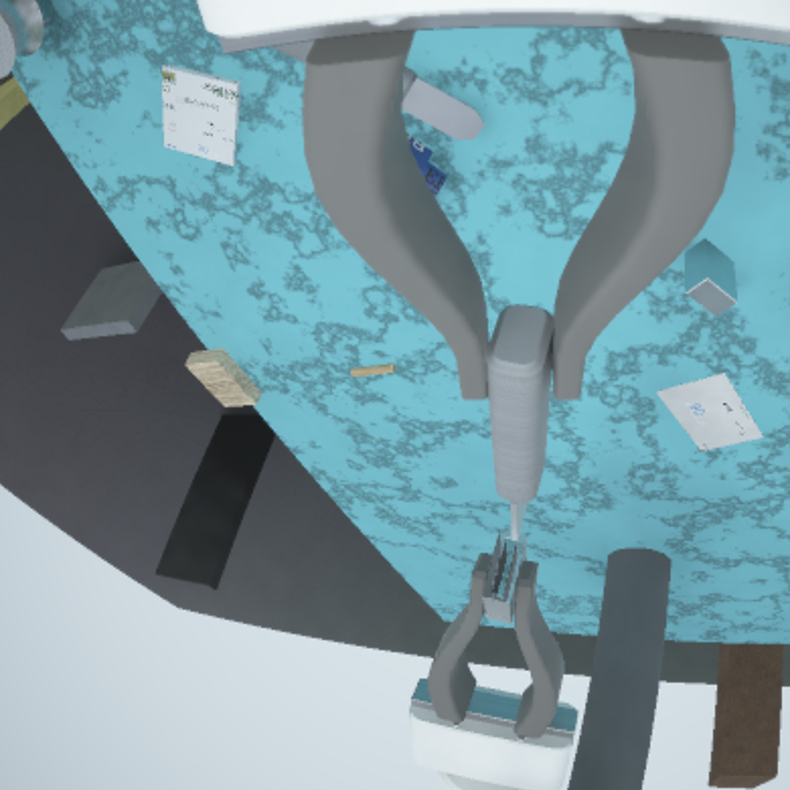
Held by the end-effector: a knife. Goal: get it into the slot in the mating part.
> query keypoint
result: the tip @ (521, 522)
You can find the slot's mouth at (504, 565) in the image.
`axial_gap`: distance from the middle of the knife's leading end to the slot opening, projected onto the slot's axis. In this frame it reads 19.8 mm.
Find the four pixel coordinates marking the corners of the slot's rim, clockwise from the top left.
(505, 538), (516, 540), (503, 593), (492, 590)

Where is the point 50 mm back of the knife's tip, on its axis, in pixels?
(521, 464)

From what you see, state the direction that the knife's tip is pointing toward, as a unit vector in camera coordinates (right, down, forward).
[0.03, 0.51, 0.86]

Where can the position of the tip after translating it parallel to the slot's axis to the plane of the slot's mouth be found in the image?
(521, 540)

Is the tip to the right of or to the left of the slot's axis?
right

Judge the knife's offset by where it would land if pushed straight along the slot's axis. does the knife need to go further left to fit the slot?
yes

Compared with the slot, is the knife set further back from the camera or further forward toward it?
Further back

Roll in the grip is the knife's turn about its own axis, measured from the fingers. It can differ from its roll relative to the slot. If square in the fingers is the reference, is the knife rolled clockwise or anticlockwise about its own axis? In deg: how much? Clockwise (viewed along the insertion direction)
clockwise, 14°
